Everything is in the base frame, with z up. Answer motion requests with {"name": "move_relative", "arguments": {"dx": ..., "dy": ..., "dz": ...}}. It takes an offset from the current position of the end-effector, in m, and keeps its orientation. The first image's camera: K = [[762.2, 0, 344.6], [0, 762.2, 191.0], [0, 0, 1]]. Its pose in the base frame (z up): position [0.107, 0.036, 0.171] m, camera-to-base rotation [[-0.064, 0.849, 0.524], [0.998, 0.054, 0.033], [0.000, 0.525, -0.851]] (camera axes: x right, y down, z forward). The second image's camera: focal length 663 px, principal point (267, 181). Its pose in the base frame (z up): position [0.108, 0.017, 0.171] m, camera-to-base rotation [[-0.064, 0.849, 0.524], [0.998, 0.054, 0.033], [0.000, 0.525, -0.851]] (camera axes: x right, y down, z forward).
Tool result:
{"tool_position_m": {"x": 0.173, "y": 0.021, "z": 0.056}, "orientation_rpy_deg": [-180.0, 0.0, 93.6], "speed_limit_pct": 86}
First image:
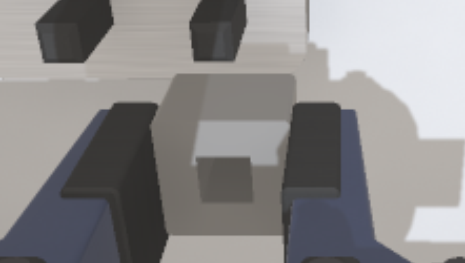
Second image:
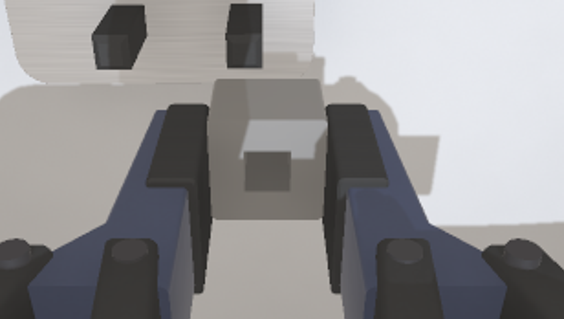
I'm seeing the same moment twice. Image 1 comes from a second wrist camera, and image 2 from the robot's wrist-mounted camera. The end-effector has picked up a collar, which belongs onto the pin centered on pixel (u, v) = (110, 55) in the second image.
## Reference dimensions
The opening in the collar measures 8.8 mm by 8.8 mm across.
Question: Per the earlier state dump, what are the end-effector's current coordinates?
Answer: {"x": 0.173, "y": 0.021, "z": 0.056}
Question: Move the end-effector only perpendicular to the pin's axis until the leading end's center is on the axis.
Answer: {"name": "move_relative", "arguments": {"dx": -0.011, "dy": -0.034, "dz": 0.000}}
